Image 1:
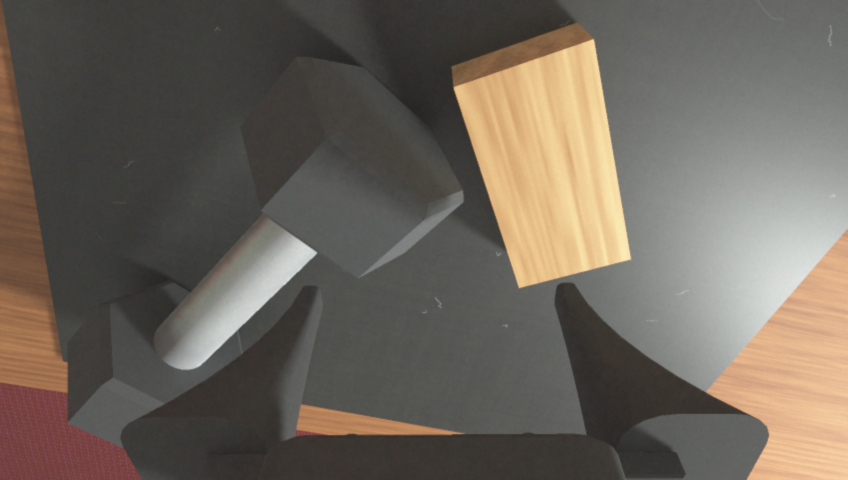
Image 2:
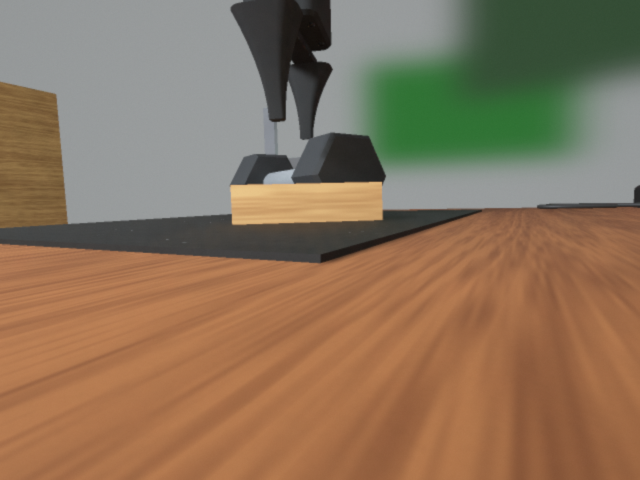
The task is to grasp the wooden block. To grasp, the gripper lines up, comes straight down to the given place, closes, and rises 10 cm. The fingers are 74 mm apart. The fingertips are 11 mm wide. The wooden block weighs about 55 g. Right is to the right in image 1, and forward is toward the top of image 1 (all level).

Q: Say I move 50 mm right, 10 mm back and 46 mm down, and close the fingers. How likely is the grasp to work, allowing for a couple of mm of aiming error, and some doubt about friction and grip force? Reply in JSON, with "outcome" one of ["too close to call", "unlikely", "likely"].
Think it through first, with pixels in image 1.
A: Open fingertips: [469, 240] and [656, 238]
Their height above the table: 18 mm
Way in: clear.
The fingers overlap it by 4 mm from their tips.
Width at the pads: 49 mm
Once gripped, the pads press on it about 15° from head-on.
Weight: about 55 g
Center of mass: [545, 167], 30 mm horizontally from the middle of where it's gripped
The pads can hold that.
Answer: {"outcome": "likely"}
